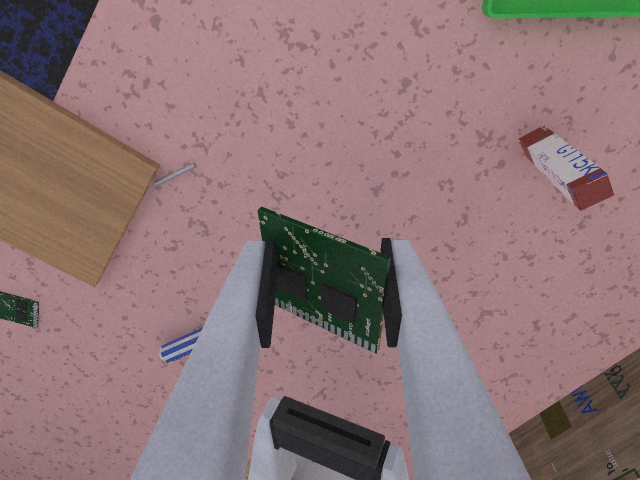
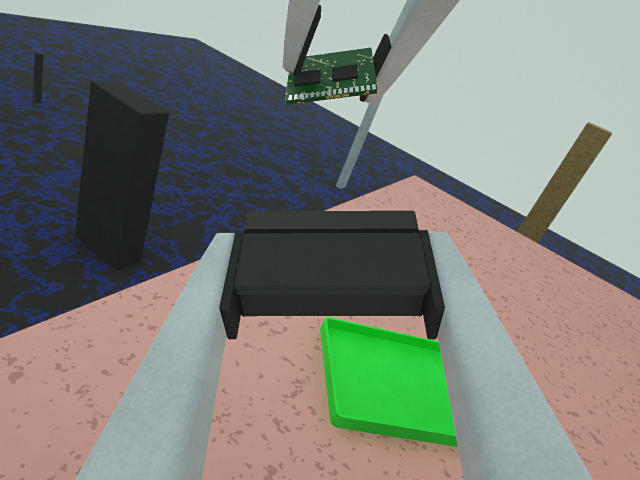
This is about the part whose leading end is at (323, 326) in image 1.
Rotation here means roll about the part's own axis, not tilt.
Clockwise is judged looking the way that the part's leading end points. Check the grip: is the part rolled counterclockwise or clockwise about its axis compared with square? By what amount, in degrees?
30 degrees clockwise
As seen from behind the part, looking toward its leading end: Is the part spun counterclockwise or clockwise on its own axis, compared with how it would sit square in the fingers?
Clockwise
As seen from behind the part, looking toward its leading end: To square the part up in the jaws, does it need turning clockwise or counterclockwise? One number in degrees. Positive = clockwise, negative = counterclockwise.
-30
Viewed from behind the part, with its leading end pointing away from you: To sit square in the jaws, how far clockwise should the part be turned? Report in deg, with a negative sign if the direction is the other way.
-30
